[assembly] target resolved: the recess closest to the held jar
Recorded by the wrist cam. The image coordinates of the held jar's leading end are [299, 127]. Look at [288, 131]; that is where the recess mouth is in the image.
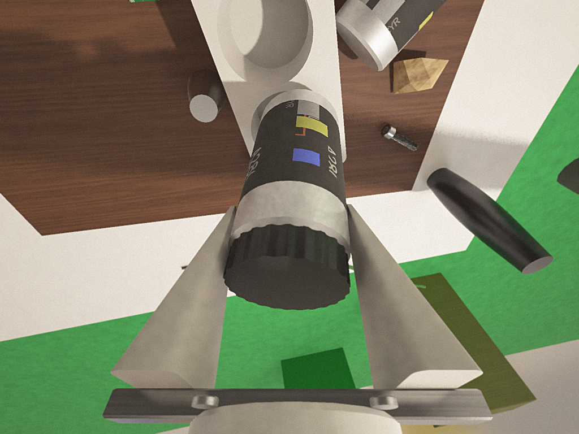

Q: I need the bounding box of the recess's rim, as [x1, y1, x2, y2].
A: [251, 91, 326, 163]

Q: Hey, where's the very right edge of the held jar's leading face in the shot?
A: [334, 126]

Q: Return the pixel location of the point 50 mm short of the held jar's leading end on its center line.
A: [294, 181]

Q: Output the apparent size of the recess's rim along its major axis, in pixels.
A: 75 px

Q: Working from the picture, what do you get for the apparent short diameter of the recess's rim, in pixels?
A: 72 px

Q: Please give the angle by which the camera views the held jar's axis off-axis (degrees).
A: 31.0°

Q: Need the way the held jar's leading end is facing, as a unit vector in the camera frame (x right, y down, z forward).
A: [0.08, -0.78, 0.62]

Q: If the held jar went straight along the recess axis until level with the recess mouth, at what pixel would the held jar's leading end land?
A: [299, 123]

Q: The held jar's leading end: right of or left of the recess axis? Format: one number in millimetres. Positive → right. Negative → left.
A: 7.1

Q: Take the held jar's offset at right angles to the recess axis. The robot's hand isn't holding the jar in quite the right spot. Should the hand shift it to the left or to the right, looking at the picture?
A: It should shift it to the left.

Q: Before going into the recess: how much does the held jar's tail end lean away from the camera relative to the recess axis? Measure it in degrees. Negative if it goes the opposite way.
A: 6.7

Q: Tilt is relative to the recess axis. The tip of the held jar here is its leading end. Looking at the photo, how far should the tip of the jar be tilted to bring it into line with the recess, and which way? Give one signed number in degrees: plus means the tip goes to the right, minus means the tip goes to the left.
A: -4.8°

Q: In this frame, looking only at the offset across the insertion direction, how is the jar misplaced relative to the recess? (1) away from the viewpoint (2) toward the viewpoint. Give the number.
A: 2

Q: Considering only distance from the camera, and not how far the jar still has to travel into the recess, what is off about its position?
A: It is too close to the camera
